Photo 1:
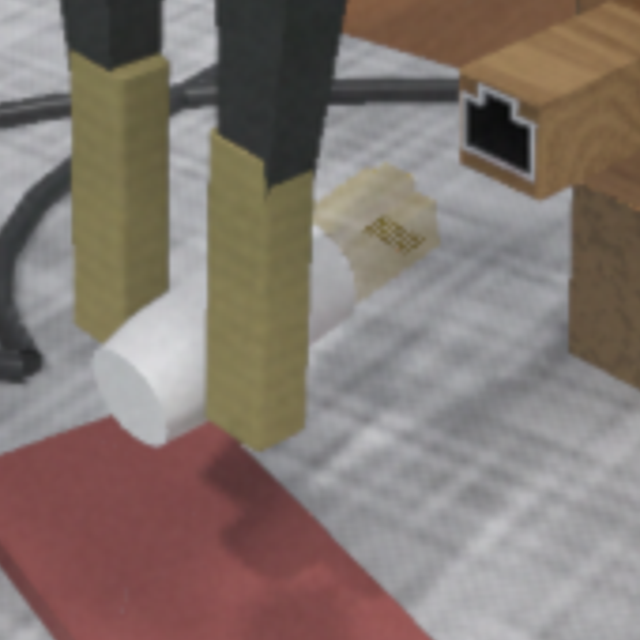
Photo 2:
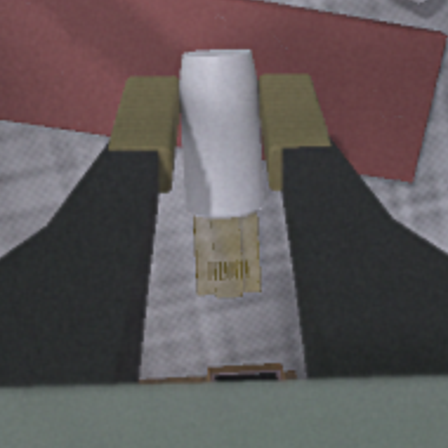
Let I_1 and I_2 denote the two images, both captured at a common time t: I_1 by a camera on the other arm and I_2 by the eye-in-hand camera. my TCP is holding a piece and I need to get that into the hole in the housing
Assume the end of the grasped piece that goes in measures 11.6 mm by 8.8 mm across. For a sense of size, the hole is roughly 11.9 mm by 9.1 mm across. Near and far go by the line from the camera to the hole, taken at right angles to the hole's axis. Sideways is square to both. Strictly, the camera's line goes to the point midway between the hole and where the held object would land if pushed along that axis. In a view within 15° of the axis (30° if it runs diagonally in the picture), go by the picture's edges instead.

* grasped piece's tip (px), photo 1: (405, 204)
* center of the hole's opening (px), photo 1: (497, 135)
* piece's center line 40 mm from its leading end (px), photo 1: (155, 379)
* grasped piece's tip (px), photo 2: (229, 288)
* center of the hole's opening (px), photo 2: (247, 384)
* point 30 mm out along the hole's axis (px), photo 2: (244, 236)
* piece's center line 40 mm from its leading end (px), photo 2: (218, 73)
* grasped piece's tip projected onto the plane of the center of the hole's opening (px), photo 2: (231, 381)
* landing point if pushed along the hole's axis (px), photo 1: (514, 150)
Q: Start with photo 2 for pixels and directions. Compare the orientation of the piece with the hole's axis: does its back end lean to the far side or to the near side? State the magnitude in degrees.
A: far side, 8°
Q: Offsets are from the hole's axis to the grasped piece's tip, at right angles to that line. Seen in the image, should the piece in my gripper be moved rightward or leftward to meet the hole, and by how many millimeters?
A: Rightward, 3.0 mm
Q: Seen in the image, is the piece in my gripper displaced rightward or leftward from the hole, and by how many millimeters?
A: Leftward, 3.0 mm
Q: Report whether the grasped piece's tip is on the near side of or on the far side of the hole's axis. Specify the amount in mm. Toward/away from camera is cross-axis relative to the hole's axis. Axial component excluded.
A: far side, 0.9 mm
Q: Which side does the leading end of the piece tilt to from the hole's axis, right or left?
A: right
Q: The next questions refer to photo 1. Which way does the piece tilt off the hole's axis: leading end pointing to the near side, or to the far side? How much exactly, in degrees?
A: near side, 4°
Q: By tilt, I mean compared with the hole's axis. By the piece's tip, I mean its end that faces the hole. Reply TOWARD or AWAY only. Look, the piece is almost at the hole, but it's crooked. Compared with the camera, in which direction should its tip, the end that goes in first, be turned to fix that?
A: AWAY
